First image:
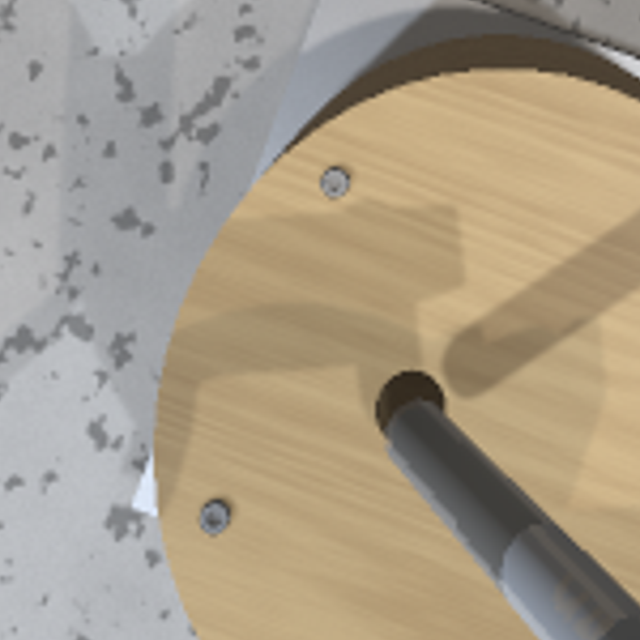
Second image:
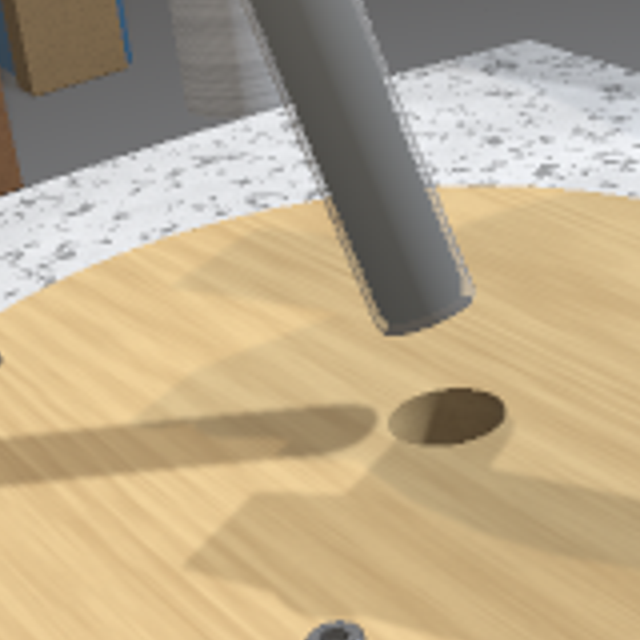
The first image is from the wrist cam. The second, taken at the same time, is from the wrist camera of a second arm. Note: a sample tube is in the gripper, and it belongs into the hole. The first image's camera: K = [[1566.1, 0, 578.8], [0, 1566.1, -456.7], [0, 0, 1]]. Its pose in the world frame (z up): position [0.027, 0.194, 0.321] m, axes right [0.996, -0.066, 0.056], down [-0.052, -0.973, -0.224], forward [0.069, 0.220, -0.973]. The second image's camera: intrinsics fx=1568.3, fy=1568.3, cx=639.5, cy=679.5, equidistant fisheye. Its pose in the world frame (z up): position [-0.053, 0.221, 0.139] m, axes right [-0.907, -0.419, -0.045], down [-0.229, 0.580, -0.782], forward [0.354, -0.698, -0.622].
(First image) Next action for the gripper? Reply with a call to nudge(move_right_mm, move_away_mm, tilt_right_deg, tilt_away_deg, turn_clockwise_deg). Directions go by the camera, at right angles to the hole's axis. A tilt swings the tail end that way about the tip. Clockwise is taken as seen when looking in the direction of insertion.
nudge(-1.0, -0.3, -18, 3, 0)
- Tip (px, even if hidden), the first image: [414, 432]
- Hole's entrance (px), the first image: [410, 408]
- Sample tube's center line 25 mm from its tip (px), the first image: [469, 492]
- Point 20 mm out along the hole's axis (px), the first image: [403, 457]
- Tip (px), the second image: [428, 315]
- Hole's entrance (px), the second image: [446, 416]
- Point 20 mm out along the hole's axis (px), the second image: [419, 193]
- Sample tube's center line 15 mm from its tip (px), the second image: [359, 147]
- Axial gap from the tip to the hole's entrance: 9.0 mm
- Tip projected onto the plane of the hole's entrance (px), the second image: [440, 412]
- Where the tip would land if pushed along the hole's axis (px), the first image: [417, 411]
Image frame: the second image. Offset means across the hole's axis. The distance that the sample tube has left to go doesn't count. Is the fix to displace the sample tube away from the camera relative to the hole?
No
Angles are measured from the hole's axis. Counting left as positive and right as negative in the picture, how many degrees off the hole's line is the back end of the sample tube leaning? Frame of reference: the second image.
15°
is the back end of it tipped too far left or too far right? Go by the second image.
left
